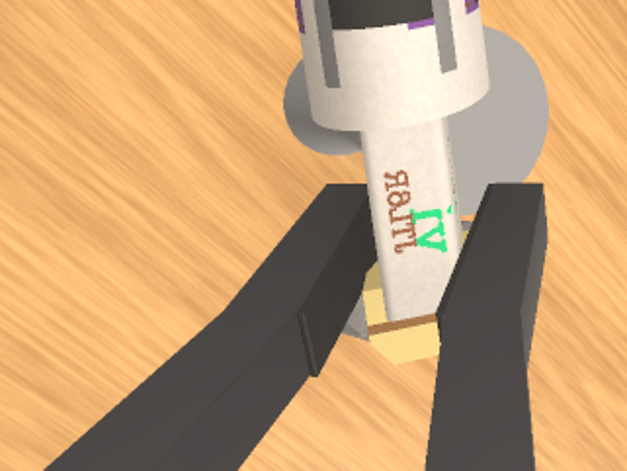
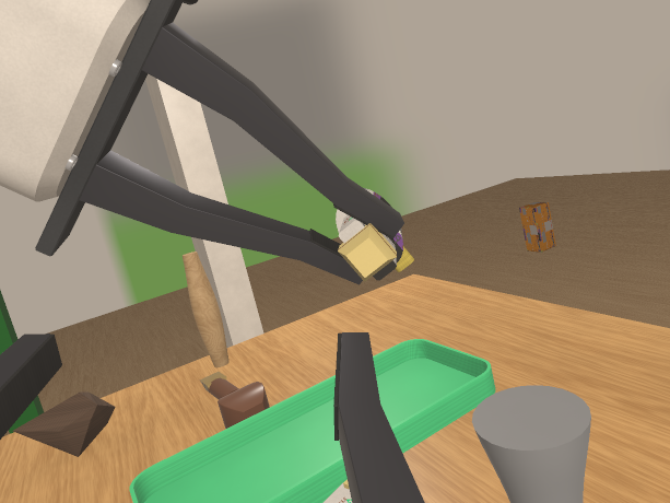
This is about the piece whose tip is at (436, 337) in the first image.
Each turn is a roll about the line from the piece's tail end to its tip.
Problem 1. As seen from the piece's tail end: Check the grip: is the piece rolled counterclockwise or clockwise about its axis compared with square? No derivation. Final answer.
Counterclockwise
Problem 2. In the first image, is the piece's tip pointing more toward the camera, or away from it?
Away
